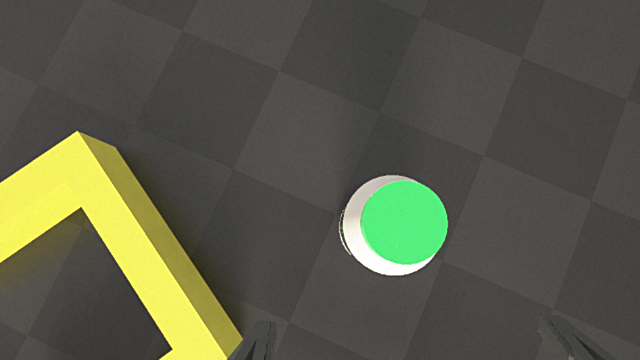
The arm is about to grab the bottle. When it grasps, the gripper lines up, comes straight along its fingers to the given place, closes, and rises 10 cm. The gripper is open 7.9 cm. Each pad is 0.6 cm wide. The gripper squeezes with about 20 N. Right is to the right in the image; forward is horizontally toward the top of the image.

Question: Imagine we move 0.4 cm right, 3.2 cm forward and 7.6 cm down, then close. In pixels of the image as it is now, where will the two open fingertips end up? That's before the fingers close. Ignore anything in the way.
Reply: [303, 227] and [463, 223]

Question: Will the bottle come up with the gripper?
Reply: Yes.

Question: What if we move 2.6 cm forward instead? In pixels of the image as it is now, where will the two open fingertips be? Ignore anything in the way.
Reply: [277, 240] and [532, 235]

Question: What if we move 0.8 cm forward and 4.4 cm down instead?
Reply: [289, 283] and [482, 279]
